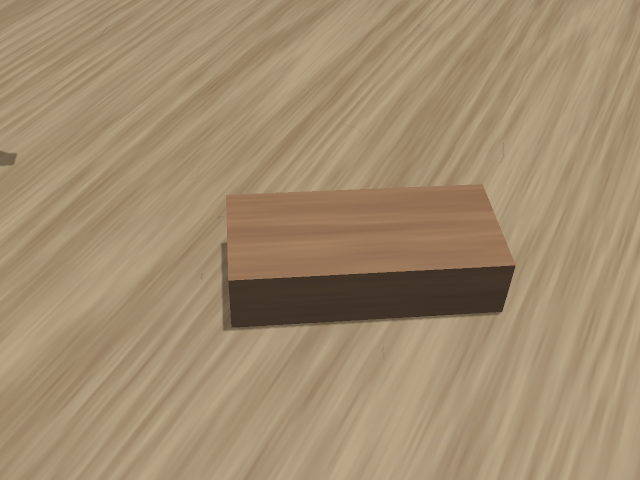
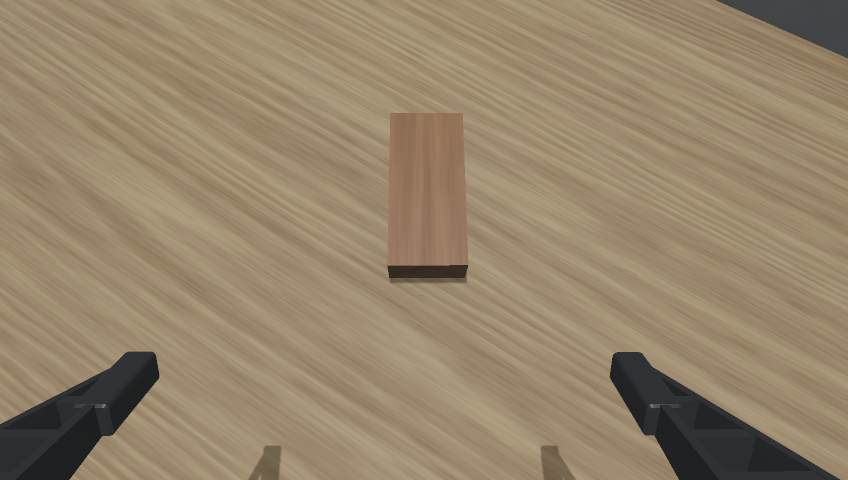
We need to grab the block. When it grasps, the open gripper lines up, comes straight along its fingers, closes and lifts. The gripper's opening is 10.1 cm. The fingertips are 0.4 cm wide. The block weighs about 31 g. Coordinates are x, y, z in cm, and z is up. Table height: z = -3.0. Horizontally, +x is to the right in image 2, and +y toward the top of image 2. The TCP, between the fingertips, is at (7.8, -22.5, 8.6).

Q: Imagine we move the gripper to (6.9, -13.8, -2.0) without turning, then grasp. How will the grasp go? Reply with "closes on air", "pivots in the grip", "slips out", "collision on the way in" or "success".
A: success

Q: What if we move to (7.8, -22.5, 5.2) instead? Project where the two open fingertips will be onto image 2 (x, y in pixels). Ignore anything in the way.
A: (216, 381) and (571, 382)

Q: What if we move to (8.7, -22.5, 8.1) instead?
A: (208, 367) and (642, 368)

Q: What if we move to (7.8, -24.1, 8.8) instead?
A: (139, 440) and (623, 440)

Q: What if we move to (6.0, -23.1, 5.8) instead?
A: (135, 402) and (511, 402)

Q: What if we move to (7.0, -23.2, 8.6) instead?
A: (115, 394) and (576, 394)

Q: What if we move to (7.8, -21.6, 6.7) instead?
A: (198, 337) and (581, 338)

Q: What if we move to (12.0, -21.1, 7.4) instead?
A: (358, 312) and (753, 313)
